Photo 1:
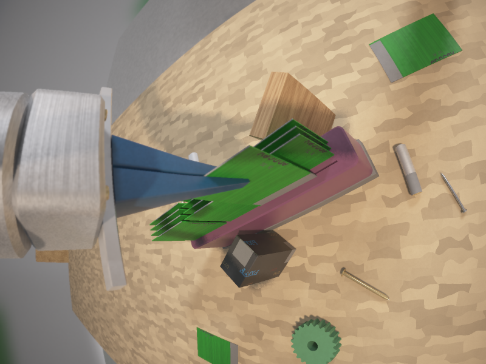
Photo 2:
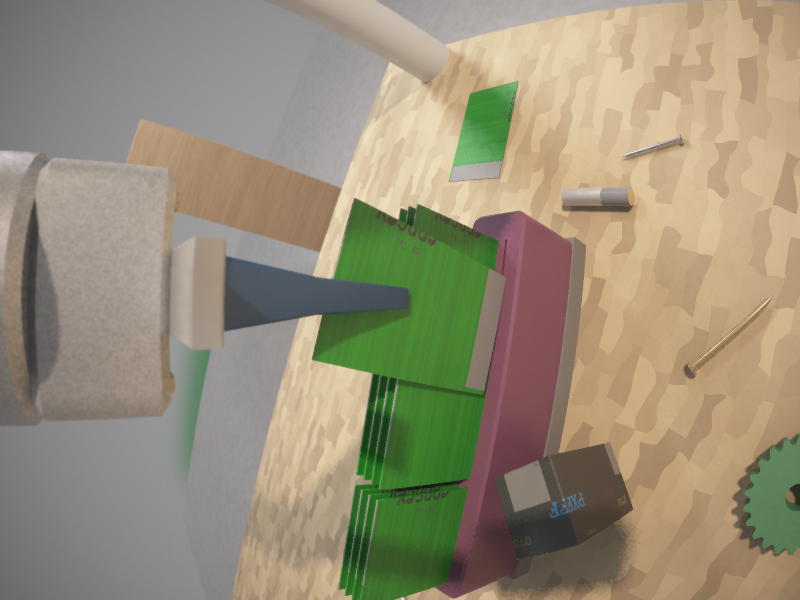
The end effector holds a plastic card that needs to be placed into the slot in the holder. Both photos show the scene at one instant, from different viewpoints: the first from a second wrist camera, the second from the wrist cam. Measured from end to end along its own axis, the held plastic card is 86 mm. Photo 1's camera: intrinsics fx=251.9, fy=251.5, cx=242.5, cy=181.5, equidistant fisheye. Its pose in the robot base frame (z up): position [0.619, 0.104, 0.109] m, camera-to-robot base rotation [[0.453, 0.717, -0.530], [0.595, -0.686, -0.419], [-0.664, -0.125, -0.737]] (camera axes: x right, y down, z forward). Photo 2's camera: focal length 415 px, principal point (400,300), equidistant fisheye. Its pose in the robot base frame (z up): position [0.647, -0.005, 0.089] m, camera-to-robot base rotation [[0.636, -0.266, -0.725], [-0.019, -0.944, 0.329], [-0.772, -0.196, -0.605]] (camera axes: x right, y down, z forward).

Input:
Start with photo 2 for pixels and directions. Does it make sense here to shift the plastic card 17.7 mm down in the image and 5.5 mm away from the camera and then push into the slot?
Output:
No. That move goes the wrong way. Swing the plastic card's tail end 5° down in the image, pivoting on its tip. Move the plastic card 17.7 mm up in the image and 5.5 mm away from the camera. Then push it straight in.
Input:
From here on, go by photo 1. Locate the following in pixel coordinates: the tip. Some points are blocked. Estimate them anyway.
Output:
(287,191)
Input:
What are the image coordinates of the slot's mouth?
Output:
(306,178)
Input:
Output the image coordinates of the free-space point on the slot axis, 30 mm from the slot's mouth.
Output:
(285,172)
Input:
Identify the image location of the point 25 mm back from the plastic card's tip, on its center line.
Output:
(270,188)
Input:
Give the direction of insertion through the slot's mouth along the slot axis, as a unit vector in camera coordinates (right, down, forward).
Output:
[0.66, 0.13, 0.74]
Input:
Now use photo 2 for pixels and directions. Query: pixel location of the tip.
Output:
(495,335)
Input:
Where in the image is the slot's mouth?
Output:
(499,296)
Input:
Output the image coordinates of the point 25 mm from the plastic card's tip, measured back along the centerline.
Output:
(459,322)
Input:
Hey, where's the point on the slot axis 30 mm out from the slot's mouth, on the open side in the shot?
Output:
(455,281)
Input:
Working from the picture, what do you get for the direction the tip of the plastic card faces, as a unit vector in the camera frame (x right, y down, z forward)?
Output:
[0.74, 0.27, 0.62]
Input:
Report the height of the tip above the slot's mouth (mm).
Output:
2.3
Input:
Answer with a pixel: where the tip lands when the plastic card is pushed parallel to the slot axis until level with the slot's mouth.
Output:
(498,336)
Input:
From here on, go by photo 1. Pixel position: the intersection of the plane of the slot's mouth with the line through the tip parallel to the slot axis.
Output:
(288,192)
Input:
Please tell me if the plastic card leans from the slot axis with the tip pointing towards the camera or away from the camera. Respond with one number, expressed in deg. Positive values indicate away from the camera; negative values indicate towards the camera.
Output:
+5
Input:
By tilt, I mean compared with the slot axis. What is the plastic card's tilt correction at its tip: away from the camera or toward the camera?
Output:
The tip needs 5° toward the camera.
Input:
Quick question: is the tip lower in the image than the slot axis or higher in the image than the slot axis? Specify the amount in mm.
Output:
13.3 mm lower
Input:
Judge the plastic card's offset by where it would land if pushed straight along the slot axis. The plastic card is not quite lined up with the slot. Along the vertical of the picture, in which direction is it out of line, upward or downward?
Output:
Downward
